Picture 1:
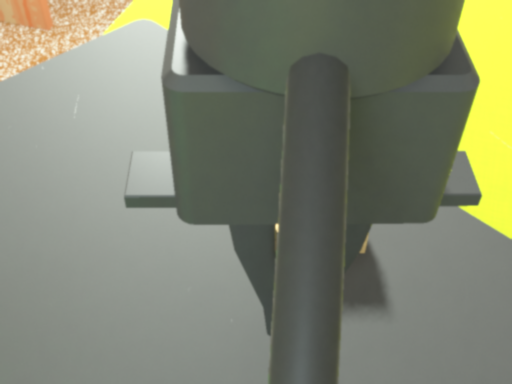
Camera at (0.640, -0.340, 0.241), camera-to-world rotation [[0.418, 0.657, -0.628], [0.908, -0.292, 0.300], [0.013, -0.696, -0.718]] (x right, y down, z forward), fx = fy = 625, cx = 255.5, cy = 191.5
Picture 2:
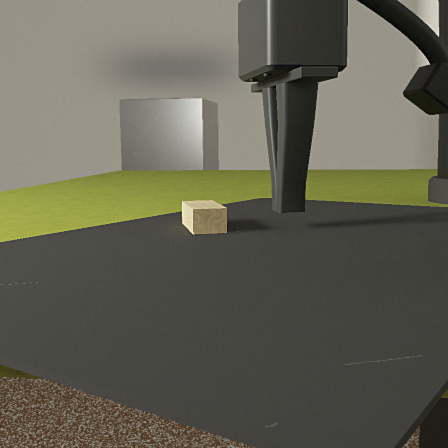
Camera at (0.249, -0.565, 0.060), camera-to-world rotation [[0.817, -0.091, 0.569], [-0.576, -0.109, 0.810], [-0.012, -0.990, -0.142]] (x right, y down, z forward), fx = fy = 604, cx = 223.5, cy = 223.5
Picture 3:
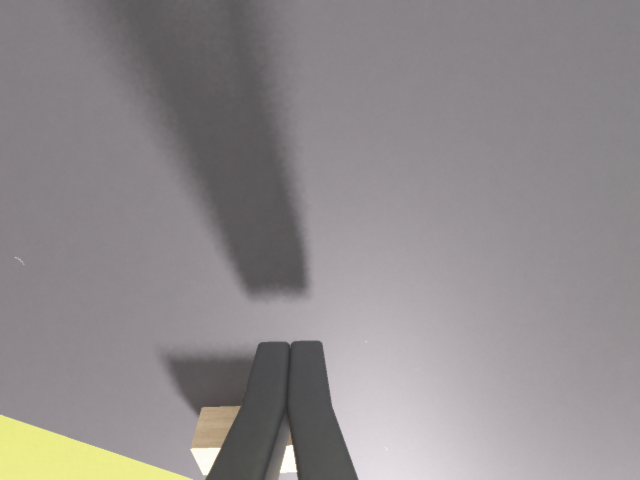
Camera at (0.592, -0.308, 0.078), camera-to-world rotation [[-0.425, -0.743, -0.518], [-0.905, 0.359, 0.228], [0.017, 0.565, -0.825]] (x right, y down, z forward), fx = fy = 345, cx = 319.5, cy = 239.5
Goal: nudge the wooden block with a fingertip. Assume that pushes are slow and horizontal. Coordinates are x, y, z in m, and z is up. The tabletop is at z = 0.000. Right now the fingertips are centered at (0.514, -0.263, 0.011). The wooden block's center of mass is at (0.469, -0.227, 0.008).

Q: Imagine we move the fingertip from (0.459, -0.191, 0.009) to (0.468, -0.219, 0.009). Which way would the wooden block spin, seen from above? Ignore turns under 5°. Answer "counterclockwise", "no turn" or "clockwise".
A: clockwise
